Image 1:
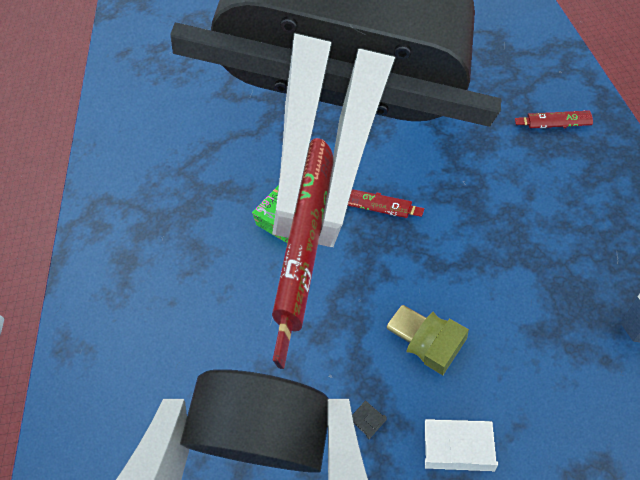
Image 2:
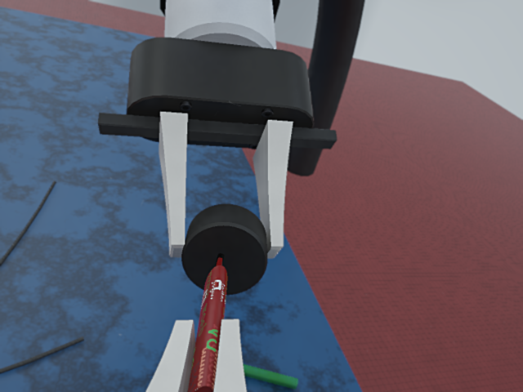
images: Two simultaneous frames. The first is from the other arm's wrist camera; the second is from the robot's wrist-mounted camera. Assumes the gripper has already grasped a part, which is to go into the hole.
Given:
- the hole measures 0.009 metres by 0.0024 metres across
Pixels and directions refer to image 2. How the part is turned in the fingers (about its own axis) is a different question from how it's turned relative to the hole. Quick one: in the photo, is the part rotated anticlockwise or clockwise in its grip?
It's rotated clockwise in its grip.
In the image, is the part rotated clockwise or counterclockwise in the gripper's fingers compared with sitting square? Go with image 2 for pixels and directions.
clockwise
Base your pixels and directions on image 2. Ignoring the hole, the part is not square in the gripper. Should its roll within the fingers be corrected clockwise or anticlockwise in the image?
Anticlockwise
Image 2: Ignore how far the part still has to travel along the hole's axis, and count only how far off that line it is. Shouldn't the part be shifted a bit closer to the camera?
No
